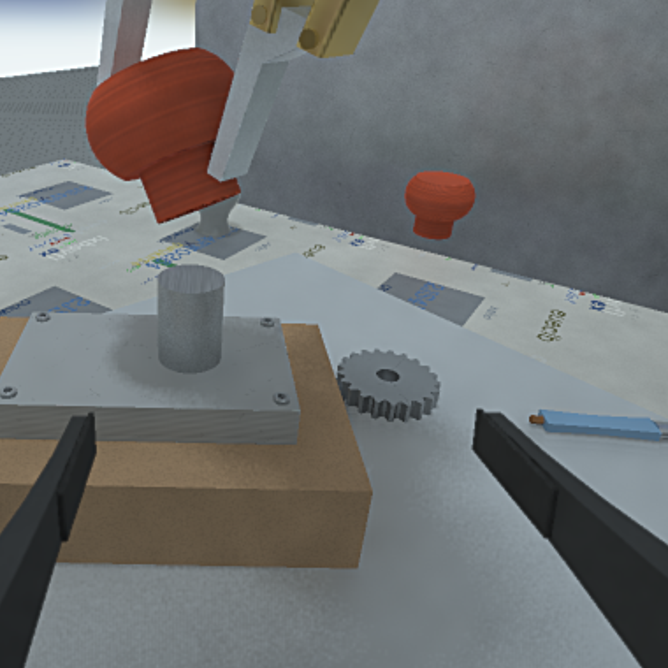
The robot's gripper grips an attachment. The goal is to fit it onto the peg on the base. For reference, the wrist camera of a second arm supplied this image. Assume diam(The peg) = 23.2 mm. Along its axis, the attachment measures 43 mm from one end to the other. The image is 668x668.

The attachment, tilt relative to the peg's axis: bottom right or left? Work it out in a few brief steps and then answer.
Bottom at [199, 208]
30 mm back along its center line: [164, 116]
If it were straight, that would be at [202, 109]
The difference has a component of 37.9 px left
At about 3.36 px/mm, that's 37.9 / 3.36 = 11.3 mm
Its rear end leans asin(11.3 / 30) = 22° that way, so its bottom points right
Answer: Right
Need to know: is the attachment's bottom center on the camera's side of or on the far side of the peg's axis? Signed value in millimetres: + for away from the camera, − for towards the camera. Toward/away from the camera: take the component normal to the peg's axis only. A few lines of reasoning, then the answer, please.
Bottom at [199, 208], peg at [191, 278]
Gap along the axis ≈ 28.2 mm
Pushed straight on, it lands at [197, 289]
Its miss has a component of 11.3 px towards the camera
Scale that way ≈ 1.29 px/mm
Offset = 11.3 / 1.29 = 8.8 mm
Answer: -8.8
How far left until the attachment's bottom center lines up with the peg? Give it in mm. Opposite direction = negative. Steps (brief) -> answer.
Bottom at [199, 208], peg at [191, 278]
Gap along the axis ≈ 28.2 mm
Pushed straight on, it lands at [197, 289]
Its miss has a component of 6.6 px right
Scale that way ≈ 2.97 px/mm
Offset = 6.6 / 2.97 = 2.2 mm
Answer: 2.2
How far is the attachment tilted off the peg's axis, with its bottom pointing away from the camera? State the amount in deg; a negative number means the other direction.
-21
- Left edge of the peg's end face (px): [157, 277]
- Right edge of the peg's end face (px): [224, 279]
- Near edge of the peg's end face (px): [190, 293]
